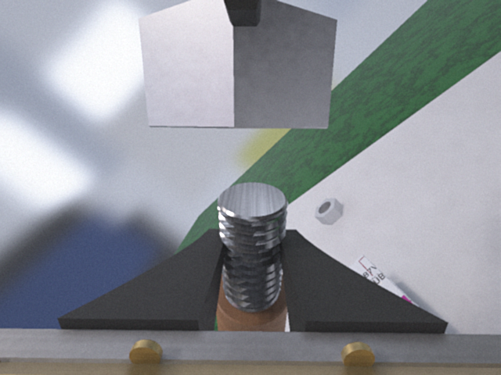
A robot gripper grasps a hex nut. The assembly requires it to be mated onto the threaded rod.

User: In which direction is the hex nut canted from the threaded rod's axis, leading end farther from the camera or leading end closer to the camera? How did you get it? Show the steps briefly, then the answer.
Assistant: If it were straight, the hex nut would be seen about 76° from end-on
It's seen about 89° from end-on
Its rear end leans 89 - 76 = 13° farther from the camera, so its leading end points closer to the camera
Final answer: Closer
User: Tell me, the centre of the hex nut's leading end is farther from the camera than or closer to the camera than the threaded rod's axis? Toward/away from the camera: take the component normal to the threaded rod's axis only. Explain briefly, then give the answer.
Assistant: Leading end at (240, 127), threaded rod at (252, 197)
Gap along the axis ≈ 24.7 mm
Pushed straight on, it lands at (242, 206)
Its miss has a component of 9.5 px closer to the camera
Scale that way ≈ 1.65 px/mm
Offset = 9.5 / 1.65 = 5.8 mm
Final answer: Closer
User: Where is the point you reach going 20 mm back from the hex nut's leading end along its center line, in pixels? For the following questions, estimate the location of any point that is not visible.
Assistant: (240, 41)
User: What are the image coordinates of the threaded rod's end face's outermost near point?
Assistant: (253, 216)
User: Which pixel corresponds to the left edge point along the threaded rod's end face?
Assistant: (219, 197)
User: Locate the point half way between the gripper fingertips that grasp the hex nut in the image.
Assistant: (250, 63)
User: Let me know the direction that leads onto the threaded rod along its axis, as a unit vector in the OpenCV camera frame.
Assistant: [0.00, 0.88, 0.47]
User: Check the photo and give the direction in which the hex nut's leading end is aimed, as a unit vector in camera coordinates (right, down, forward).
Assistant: [-0.01, 0.97, 0.25]
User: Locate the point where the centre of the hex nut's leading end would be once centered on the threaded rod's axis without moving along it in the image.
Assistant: (253, 122)
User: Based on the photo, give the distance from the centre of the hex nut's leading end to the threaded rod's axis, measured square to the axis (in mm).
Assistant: 6.6 mm
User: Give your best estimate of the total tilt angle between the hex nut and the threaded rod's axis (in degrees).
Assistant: 13°
